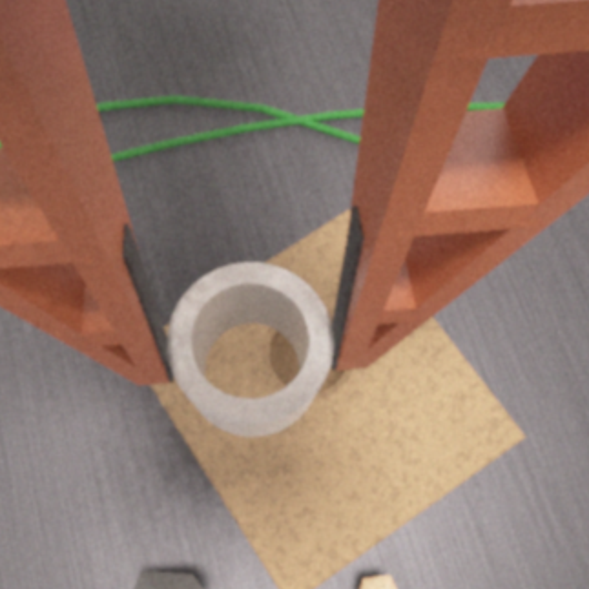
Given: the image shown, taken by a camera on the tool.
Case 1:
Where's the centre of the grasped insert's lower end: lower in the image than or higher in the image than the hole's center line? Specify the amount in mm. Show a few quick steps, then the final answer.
Lower end at [252, 369], hole at [309, 352]
Gap along the axis ≈ 72.6 mm
Pushed straight in, it lands at [255, 414]
Its miss has a component of 61.6 px down in the image
Scale that way ≈ 3.31 px/mm
Offset = 61.6 / 3.31 = 18.6 mm
Answer: Lower, 18.6 mm
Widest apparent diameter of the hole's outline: 81 px
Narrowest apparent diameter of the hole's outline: 78 px
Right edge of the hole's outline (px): [349, 352]
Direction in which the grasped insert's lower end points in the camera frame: [0.03, 0.25, 0.97]
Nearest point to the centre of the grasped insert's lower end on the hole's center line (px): [338, 271]
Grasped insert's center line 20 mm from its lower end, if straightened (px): [250, 344]
